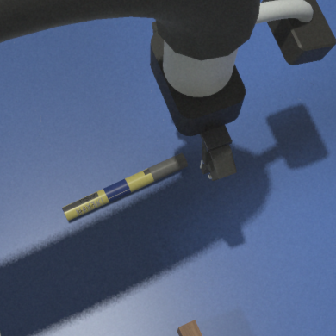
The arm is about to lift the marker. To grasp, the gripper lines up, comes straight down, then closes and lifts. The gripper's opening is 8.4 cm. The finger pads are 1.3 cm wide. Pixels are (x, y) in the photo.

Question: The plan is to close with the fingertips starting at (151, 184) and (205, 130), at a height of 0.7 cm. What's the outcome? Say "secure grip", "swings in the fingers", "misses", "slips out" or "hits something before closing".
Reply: hits something before closing
